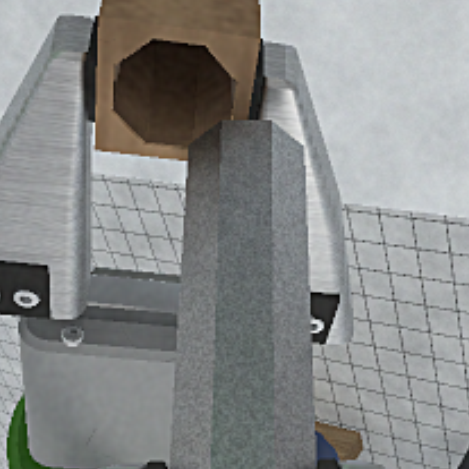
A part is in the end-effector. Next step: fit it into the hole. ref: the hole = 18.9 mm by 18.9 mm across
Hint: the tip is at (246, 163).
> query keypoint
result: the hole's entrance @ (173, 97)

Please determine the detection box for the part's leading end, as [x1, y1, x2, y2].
[188, 119, 304, 202]
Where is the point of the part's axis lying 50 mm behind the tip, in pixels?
(243, 428)
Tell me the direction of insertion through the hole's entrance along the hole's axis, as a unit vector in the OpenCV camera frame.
[-0.04, -0.73, 0.69]
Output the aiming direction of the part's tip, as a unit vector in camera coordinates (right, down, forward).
[-0.02, -0.82, 0.58]
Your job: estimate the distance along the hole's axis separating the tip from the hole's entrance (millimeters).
3.5 mm
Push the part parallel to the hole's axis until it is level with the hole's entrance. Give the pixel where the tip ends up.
(246, 150)
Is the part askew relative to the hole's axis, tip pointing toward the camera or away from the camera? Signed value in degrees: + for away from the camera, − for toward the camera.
-8
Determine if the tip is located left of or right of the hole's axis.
right
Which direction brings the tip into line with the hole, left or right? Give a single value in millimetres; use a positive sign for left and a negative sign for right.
12.1
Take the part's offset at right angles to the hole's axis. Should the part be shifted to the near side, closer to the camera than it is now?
Yes
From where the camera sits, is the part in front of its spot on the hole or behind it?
behind
